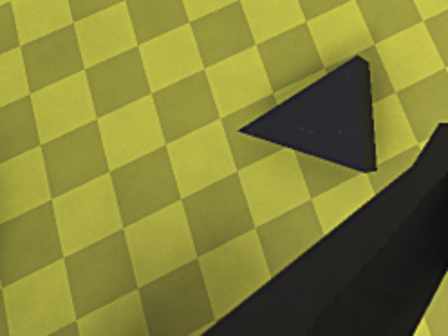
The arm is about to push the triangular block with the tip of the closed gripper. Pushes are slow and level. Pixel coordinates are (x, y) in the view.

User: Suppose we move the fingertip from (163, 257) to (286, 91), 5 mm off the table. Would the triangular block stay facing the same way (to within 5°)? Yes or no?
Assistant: No
